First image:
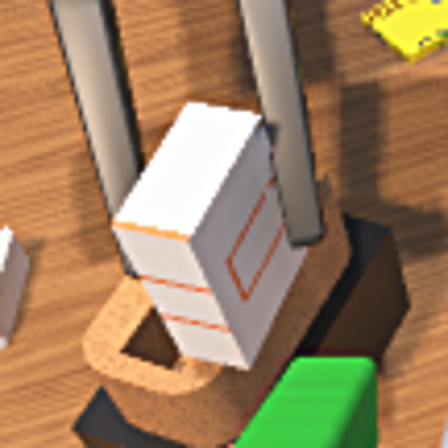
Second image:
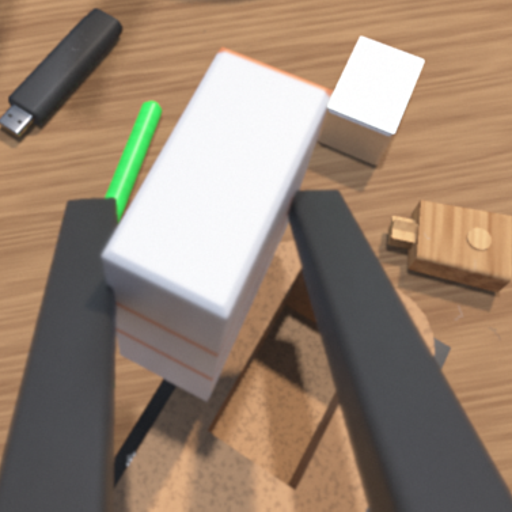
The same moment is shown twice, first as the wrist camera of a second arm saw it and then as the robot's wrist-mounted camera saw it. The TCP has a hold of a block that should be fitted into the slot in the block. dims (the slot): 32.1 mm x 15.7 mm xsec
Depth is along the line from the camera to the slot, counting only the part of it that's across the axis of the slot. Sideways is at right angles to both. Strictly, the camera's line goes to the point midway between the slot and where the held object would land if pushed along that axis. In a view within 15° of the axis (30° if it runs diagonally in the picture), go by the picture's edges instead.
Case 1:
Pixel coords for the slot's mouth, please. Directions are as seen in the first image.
[188, 306]
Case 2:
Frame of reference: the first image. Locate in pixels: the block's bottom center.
[247, 303]
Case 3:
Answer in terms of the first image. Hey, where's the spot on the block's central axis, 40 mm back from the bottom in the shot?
[192, 179]
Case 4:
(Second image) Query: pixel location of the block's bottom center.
[206, 290]
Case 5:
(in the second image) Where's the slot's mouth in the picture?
[298, 371]
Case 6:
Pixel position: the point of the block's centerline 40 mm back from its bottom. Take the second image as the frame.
[222, 180]
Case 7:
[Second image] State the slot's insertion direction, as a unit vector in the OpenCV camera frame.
[0.04, 0.52, 0.85]
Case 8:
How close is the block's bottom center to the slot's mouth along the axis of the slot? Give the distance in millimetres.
10.0 mm
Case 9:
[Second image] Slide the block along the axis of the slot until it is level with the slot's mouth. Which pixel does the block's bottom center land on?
[203, 309]
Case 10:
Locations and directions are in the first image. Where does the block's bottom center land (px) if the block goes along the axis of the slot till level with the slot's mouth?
[259, 330]
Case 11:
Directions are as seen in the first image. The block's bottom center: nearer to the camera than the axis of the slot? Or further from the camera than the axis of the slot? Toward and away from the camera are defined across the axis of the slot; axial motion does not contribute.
Nearer
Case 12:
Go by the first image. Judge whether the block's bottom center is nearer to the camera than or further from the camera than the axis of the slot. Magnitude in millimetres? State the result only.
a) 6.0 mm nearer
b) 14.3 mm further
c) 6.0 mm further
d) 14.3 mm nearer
d
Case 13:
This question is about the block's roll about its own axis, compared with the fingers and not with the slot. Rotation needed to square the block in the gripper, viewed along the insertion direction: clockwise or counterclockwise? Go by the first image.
Counterclockwise
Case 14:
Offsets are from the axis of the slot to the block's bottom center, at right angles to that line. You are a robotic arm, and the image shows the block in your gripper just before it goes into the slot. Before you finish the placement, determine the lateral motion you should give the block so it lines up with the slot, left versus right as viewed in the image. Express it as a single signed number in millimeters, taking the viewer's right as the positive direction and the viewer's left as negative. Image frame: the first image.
-11.5 mm
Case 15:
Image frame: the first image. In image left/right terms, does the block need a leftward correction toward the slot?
Yes
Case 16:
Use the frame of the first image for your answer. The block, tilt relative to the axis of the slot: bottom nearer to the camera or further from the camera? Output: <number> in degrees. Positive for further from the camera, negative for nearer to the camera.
0
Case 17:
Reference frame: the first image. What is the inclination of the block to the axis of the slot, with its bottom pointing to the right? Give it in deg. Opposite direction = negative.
0
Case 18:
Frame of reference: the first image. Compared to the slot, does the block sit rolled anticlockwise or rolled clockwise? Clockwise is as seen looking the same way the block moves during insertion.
Anticlockwise
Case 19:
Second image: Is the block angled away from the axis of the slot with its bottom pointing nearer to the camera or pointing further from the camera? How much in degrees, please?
0°
